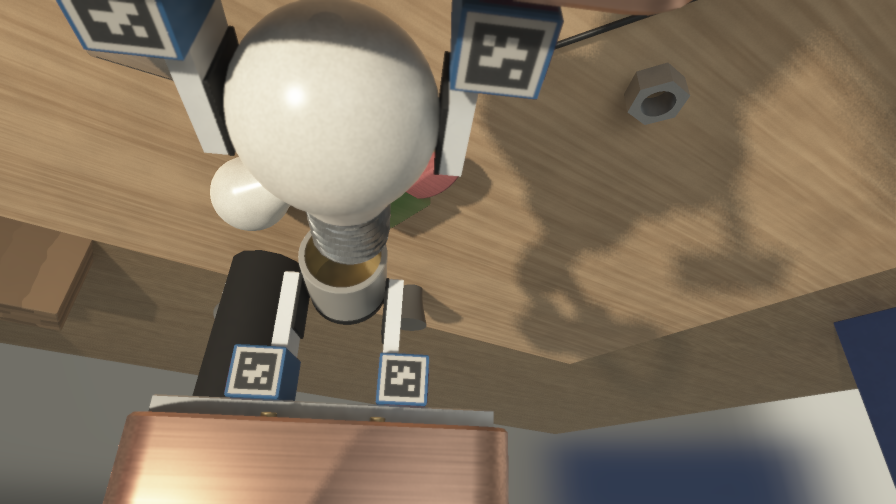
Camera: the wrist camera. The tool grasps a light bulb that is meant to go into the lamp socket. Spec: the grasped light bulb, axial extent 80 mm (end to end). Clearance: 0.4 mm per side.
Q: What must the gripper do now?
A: Shift the light bulb 0.0037 m left and 0.0016 m toward the camera. Then guide it straight in.
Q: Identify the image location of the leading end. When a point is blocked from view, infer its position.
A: [351, 231]
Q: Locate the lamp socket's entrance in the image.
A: [343, 252]
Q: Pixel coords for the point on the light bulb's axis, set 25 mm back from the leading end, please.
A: [346, 189]
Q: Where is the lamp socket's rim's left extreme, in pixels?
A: [304, 258]
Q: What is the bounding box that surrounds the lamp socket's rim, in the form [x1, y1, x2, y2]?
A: [304, 220, 381, 287]
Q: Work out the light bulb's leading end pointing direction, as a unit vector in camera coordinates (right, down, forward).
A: [-0.12, 0.46, 0.88]
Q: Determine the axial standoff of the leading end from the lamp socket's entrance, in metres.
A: 0.0110 m
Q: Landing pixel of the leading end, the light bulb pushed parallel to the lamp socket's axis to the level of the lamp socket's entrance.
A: [353, 247]
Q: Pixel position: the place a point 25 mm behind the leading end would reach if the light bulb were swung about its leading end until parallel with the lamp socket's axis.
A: [346, 188]
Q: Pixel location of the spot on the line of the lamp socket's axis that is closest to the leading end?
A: [340, 237]
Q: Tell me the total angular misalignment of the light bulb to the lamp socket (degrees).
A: 0.9°
